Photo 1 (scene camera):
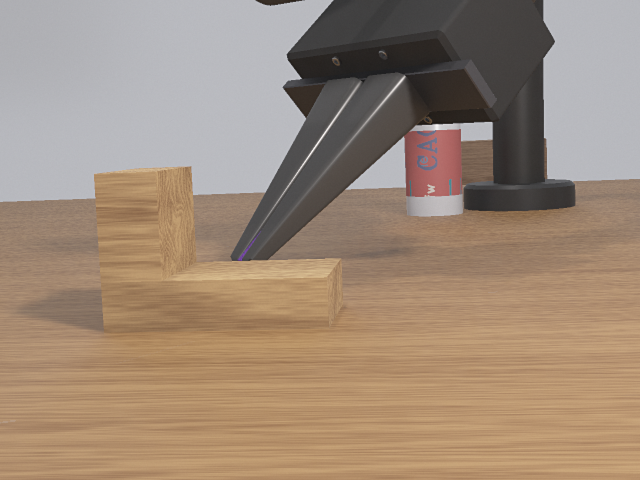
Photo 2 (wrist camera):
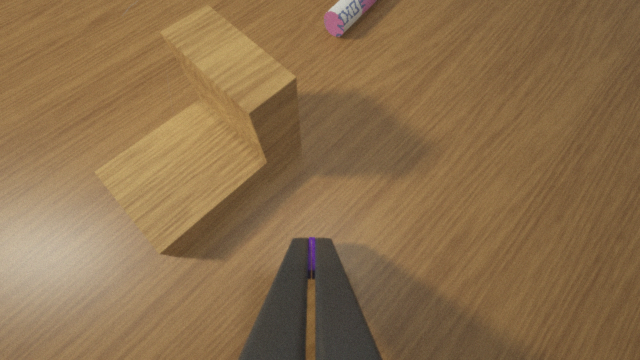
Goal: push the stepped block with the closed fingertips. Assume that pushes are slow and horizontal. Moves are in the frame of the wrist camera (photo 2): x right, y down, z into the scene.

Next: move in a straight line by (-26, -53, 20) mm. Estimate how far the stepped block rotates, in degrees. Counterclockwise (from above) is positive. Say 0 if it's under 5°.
25

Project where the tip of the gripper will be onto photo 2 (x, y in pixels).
(262, 129)

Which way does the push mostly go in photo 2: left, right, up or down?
up

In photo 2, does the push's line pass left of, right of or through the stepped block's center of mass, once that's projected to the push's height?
Right of it
